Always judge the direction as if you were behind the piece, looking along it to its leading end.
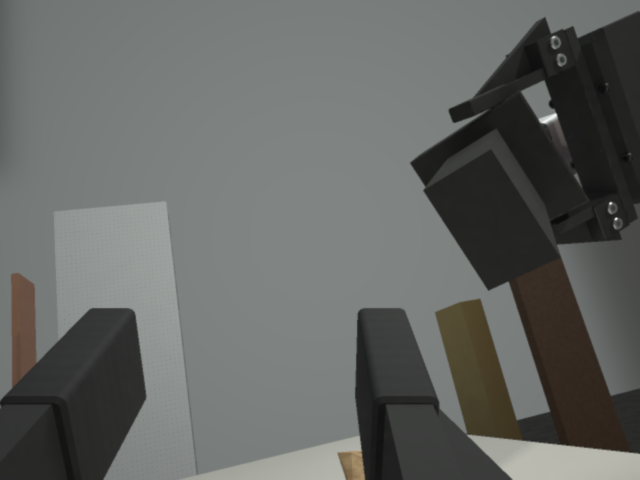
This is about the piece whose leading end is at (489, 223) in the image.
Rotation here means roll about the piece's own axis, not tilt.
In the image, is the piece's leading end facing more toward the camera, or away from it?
toward

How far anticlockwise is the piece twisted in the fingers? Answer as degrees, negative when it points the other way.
-11.1
